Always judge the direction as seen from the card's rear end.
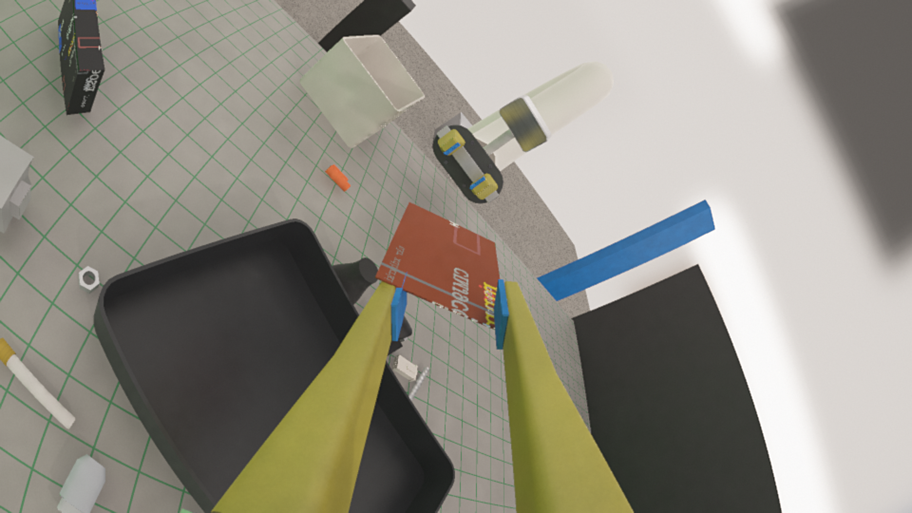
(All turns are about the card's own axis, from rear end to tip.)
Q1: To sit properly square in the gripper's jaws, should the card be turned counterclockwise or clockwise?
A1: counterclockwise
